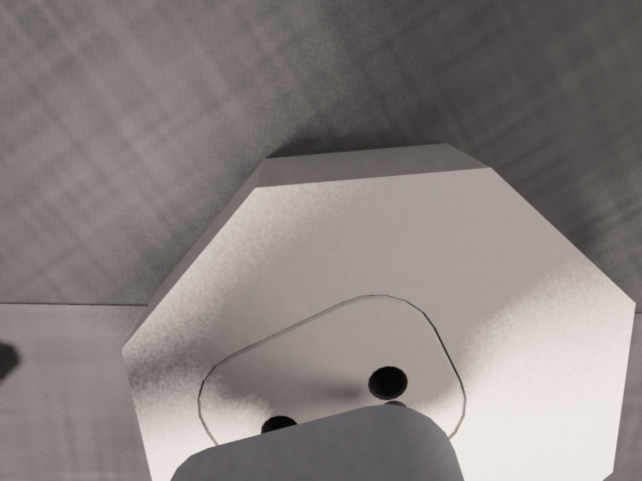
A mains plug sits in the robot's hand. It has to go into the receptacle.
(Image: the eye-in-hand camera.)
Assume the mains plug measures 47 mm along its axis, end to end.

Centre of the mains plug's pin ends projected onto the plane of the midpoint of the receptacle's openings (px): [331, 409]
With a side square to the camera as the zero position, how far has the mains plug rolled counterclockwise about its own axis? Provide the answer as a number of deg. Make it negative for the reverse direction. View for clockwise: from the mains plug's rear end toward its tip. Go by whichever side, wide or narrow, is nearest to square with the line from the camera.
+23
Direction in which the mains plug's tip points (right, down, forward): [0.08, -0.21, 0.97]
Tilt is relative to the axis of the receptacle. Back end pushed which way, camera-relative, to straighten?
Away from the camera.
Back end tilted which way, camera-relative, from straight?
Toward the camera.
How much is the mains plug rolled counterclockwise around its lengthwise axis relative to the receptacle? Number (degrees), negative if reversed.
-8
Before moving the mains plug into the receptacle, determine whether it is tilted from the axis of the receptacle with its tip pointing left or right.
Right
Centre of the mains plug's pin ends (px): [333, 427]
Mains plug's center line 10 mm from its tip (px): [328, 470]
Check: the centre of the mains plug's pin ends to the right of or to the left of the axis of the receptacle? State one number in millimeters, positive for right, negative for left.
-0.4
